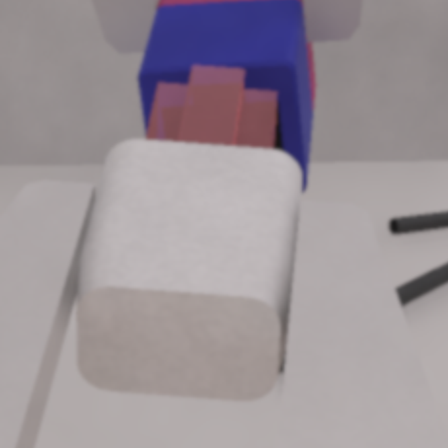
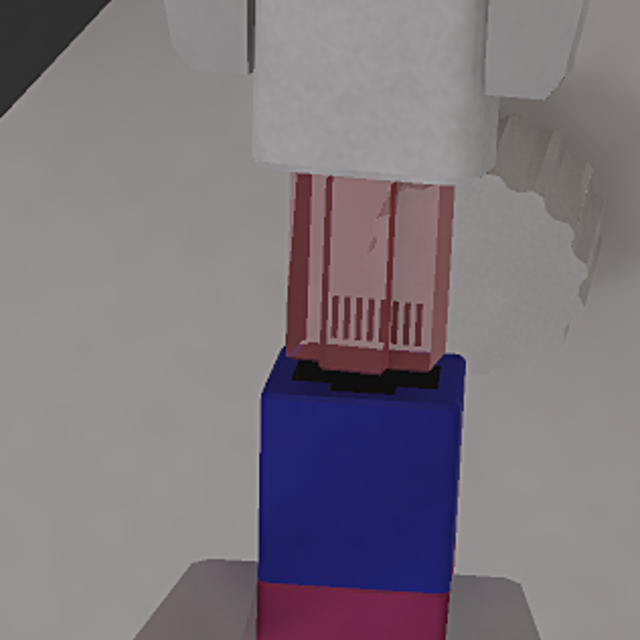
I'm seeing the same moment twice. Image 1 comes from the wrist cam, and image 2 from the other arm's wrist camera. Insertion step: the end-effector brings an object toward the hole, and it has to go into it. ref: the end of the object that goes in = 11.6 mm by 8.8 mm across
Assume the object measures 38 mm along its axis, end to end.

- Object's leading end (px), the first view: [216, 115]
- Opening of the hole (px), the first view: [223, 134]
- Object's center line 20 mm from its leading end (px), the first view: [198, 223]
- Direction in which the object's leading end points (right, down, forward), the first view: [0.05, -0.53, 0.85]
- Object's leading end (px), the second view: [366, 357]
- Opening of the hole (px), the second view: [367, 372]
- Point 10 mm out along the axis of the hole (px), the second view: [372, 252]
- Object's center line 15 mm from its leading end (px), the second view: [374, 168]
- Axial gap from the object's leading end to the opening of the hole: 2 mm
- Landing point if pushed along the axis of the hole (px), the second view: [365, 384]
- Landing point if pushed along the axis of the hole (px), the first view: [218, 105]
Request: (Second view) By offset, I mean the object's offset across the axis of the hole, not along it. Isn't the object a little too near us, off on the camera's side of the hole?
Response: Yes
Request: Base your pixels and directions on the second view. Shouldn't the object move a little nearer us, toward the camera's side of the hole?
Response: No
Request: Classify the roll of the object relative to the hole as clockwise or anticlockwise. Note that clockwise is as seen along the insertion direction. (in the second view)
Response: Clockwise
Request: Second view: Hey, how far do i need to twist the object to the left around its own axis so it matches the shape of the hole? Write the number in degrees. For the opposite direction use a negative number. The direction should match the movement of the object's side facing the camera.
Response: -9
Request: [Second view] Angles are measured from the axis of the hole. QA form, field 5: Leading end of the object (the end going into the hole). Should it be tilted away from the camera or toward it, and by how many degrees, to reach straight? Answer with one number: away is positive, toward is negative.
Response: 2°
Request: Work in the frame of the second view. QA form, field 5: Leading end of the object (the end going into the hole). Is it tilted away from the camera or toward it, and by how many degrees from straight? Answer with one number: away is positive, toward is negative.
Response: -2°
